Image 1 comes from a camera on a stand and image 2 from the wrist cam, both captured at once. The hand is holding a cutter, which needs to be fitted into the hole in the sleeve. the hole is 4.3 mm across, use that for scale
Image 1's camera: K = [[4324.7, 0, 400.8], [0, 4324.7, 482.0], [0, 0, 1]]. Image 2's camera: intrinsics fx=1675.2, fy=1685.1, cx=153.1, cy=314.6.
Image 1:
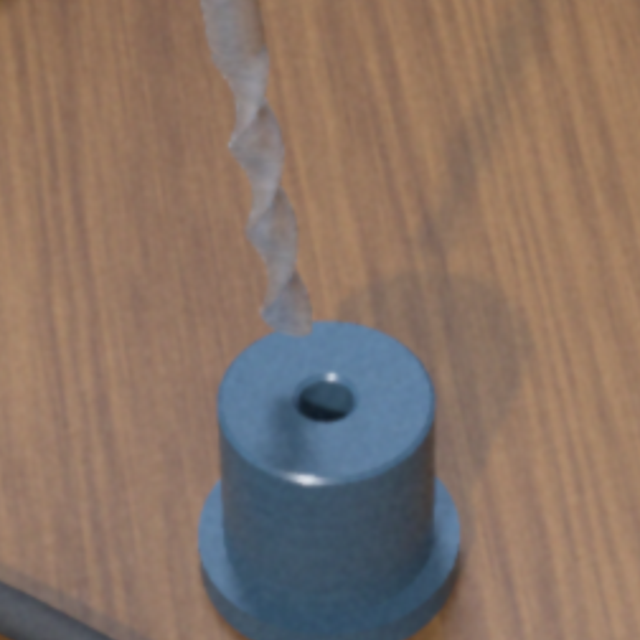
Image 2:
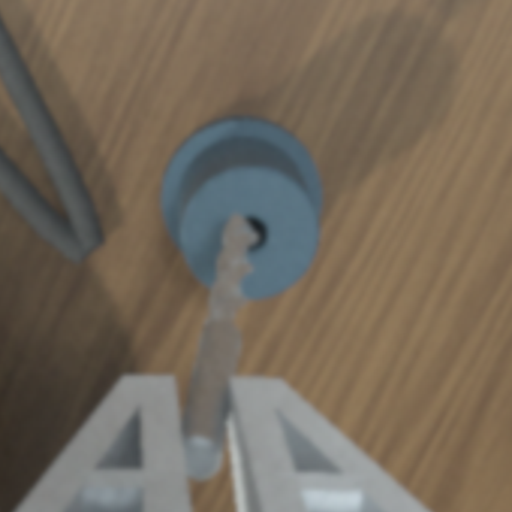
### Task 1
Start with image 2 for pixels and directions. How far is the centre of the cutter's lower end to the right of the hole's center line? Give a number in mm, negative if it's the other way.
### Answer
-0.8
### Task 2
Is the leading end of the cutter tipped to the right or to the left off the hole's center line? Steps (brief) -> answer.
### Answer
Leading end at [242, 228]
50 mm back along its center line: [206, 412]
If it were straight, that would be at [281, 390]
The difference has a component of 78.2 px to the left
At about 11.49 px/mm, that's 78.2 / 11.49 = 6.8 mm
Its rear end leans asin(6.8 / 50) = 8° that way, so its leading end points to the right
So: right
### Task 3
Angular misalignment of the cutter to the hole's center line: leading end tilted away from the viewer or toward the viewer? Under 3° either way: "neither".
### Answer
neither
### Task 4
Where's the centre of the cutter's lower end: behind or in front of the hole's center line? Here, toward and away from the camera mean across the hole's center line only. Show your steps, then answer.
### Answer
Image 2: leading end at [242, 228], hole at [250, 235]
Image 1: leading end at [288, 324], hole at [326, 398]
Let g be the gap along the axis, d the offset away from image 2's camera, and s the offset to the right in image 2
s ≈ -0.8 mm
In image 2 it looks -1.0 mm out along the axis: 0.29 g + 0.96 d + 0.01 s = -1.0
In image 1 it looks 5.6 mm out along the axis: 0.66 g - 0.52 d + 0.54 s = 5.6
Solving: g = 6.7 mm, d = -3.1 mm
So: in front
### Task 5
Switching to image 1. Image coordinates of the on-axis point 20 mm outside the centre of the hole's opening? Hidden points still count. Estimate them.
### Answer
[322, 214]
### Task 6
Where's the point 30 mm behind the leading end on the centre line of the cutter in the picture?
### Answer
[242, 68]
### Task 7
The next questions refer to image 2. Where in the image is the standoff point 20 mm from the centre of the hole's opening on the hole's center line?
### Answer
[264, 287]
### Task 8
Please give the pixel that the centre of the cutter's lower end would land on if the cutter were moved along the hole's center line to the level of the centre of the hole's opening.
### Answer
[238, 212]
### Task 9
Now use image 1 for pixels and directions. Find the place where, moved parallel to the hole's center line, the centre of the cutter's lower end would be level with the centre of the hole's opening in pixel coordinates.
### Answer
[290, 383]
